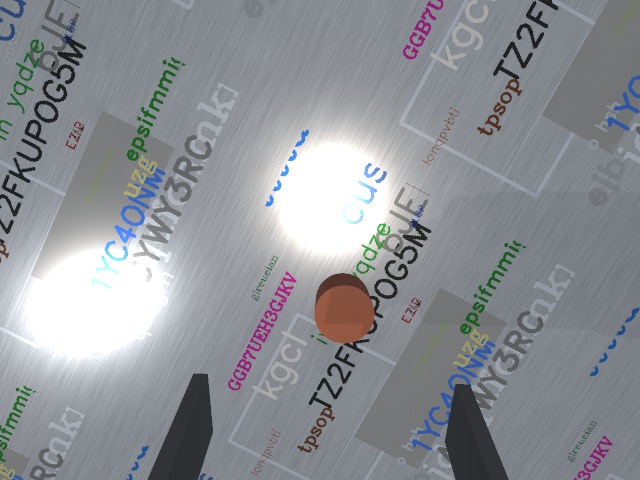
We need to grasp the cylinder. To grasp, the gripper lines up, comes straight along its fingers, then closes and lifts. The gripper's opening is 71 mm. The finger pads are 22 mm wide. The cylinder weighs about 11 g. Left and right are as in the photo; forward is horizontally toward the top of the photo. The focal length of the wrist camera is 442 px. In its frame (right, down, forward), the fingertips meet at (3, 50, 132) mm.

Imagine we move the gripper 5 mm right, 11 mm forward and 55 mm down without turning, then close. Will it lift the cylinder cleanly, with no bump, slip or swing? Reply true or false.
false

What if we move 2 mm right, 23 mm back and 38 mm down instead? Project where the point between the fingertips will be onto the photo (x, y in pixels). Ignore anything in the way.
(334, 410)
